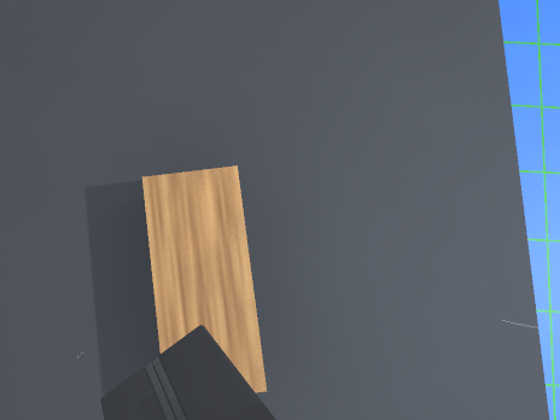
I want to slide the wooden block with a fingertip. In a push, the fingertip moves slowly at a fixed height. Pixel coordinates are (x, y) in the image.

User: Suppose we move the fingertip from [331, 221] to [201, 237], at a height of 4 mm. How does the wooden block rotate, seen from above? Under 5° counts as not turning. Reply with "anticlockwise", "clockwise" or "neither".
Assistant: anticlockwise
